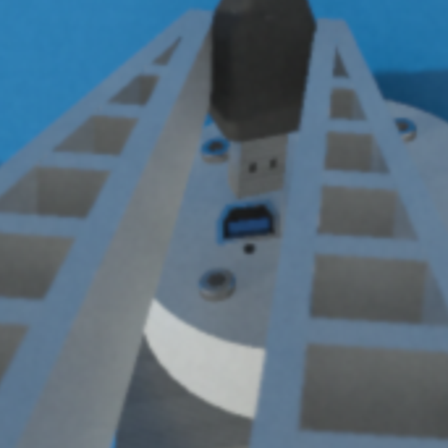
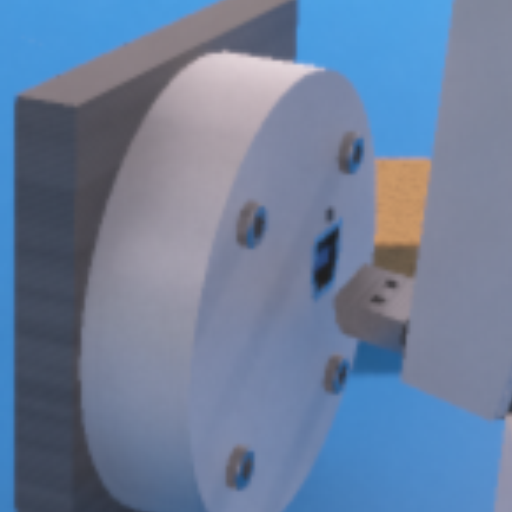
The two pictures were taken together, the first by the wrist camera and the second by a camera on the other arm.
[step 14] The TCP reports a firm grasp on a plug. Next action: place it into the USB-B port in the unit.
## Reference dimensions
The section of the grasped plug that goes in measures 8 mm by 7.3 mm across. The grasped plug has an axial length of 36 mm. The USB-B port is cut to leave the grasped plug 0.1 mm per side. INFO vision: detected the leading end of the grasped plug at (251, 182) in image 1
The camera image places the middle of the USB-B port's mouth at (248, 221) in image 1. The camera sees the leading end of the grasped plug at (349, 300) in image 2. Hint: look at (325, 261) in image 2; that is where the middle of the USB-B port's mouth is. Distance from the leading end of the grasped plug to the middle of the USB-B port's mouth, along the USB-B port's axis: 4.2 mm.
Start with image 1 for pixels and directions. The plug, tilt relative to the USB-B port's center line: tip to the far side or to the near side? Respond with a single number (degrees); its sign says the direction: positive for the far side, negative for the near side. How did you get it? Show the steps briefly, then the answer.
If it were straight, the plug would be seen about 51° from end-on
It's seen about 55° from end-on
Its back end leans 55 - 51 = 4° to the far side, so its tip points to the near side
So: -4

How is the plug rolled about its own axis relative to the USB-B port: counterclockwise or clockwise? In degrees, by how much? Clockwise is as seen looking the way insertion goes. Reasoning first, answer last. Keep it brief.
Across its tip, its midline runs from (228, 187) to (274, 177)
Matched to the USB-B port, that would run from (227, 182) to (276, 182)
So it's rolled about 20° counterclockwise
So: 20° counterclockwise

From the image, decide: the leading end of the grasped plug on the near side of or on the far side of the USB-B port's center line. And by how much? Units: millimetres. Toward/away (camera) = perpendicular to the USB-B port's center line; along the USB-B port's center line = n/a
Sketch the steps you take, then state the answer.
Image 1: tip at (251, 182), USB-B port at (248, 221)
Image 2: tip at (349, 300), USB-B port at (325, 261)
Let g be the gap along the axis, d the offset away from image 1's camera, and s the offset to the right in image 1
s ≈ 1.3 mm
In image 1 it looks 6.1 mm out along the axis: 0.76 g + 0.65 d = 6.1
In image 2 it looks 4.5 mm across the axis (down is positive): 0.91 d + 0.42 s = 4.5
Solving: g = 4.3 mm, d = 4.3 mm
So: 4.3 mm to the far side

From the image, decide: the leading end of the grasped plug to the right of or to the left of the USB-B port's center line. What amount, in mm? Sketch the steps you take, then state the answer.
Tip at (251, 182), USB-B port at (248, 221)
Gap along the axis ≈ 4.2 mm
Pushed straight in, it lands at (254, 202)
Its miss has a component of 7.9 px right
Scale that way ≈ 6.17 px/mm
Offset = 7.9 / 6.17 = 1.3 mm
So: 1.3 mm right

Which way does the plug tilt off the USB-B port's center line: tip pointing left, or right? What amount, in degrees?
9° left
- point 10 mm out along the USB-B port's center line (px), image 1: (242, 172)
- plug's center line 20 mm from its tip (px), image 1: (260, 76)
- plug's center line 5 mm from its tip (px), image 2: (381, 311)
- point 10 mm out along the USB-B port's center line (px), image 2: (394, 274)
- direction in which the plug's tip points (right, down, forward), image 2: [-0.85, -0.28, 0.45]
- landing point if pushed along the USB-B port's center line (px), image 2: (320, 294)
